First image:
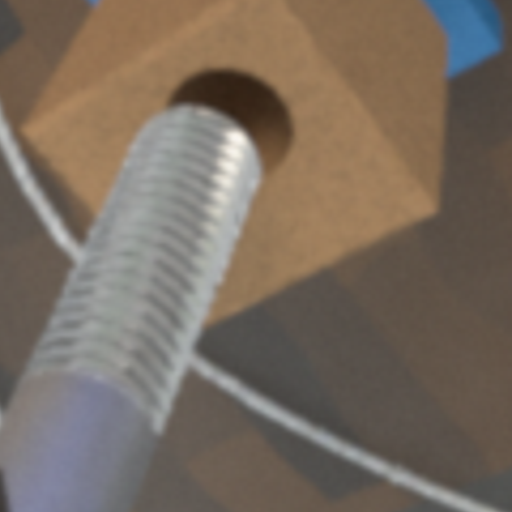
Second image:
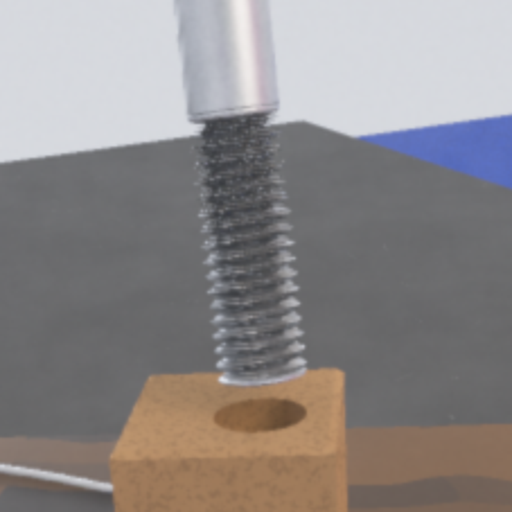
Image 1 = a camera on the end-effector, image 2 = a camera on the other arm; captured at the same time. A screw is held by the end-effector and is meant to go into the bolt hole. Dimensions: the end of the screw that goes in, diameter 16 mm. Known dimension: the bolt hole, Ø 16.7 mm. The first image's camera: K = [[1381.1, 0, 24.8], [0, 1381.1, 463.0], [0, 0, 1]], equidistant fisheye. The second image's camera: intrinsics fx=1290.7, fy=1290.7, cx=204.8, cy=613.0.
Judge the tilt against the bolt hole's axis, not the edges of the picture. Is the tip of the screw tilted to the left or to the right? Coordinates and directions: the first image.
The tip is tilted to the right.

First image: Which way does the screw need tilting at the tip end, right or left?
Left

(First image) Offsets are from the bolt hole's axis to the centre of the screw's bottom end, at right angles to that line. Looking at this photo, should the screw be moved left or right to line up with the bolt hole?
It should be moved right.

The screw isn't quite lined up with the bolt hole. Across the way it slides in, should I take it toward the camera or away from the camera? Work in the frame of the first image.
toward

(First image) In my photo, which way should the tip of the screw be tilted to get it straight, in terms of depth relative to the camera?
Away from the camera
